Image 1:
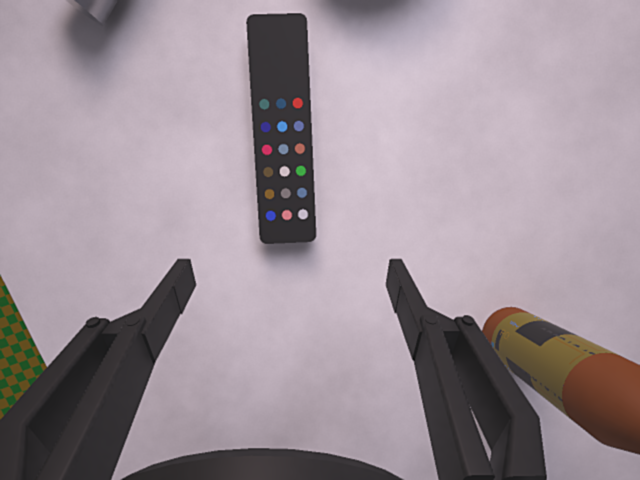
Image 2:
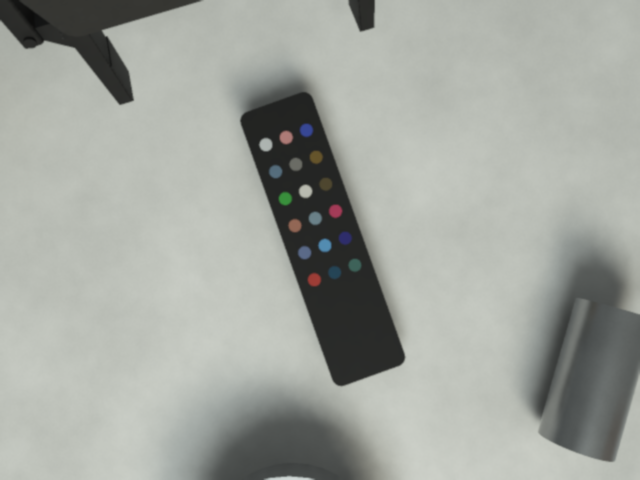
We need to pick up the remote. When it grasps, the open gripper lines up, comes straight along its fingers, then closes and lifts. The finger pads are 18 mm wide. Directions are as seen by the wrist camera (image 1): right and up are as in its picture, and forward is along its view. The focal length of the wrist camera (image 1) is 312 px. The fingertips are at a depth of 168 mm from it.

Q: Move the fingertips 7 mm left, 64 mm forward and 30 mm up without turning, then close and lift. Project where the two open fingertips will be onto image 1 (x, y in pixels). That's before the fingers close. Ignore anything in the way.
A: [219, 222] and [358, 223]

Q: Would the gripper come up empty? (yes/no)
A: no
